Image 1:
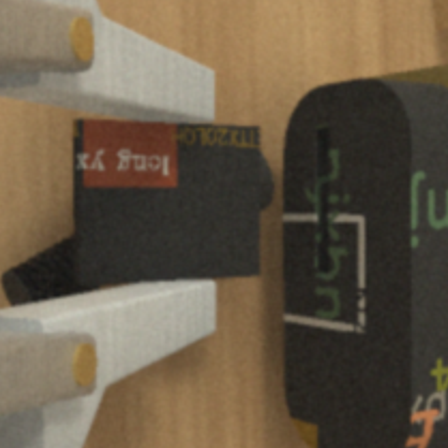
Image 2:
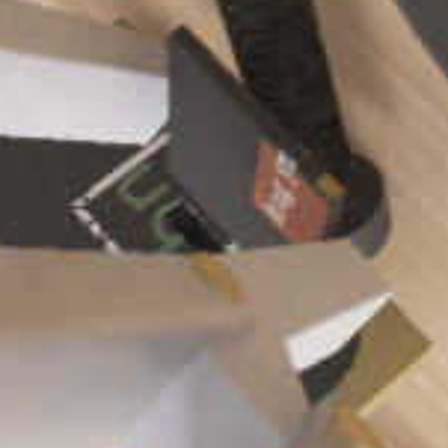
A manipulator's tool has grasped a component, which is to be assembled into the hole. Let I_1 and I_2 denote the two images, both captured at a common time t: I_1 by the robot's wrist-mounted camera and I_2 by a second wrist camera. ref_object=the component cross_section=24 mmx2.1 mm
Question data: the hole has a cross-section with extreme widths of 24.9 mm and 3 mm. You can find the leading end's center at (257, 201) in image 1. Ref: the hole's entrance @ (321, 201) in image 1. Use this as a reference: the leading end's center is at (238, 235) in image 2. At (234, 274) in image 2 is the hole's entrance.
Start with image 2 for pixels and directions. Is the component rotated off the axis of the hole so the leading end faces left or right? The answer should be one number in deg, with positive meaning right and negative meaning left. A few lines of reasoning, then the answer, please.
Leading end at (238, 235)
30 mm back along its center line: (253, 119)
If it were straight, that would be at (254, 119)
The difference has a component of 0.2 px left
At about 10.13 px/mm, that's 0.2 / 10.13 = 0.0 mm
Its tail end leans asin(0.0 / 30) = 0° that way
So: 0
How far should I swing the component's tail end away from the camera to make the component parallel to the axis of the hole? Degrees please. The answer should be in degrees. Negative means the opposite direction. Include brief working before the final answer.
Leading end at (238, 235)
30 mm back along its center line: (253, 119)
If it were straight, that would be at (254, 119)
The difference has a component of 0.3 px closer to the camera
At about 9.06 px/mm, that's 0.3 / 9.06 = 0.0 mm
Its tail end leans asin(0.0 / 30) = 0° that way
So: 0
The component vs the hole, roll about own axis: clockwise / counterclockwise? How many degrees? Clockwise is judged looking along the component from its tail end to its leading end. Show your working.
Across its leading end, its midline runs from (174, 165) to (305, 308)
Matched to the hole, that would run from (174, 165) to (305, 308)
So it's rolled about 0°
So: 0°
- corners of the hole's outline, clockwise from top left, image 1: (316, 127), (327, 126), (328, 275), (316, 274)
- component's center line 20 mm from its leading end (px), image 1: (148, 202)
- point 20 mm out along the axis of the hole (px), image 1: (223, 201)
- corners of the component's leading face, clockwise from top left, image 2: (167, 170), (180, 160), (312, 303), (299, 314)
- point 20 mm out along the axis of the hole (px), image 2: (242, 213)
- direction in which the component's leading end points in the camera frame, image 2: [-0.05, 0.39, 0.92]
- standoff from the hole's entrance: 13.5 mm
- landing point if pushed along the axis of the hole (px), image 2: (233, 275)
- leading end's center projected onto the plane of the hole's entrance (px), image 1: (322, 201)
